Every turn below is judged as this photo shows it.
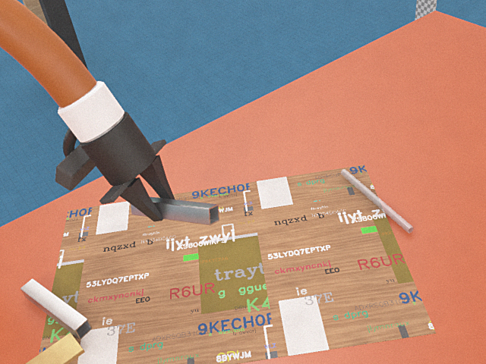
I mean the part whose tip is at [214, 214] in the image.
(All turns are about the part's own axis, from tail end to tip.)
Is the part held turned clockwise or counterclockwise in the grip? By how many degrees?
27° clockwise

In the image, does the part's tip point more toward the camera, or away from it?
Toward
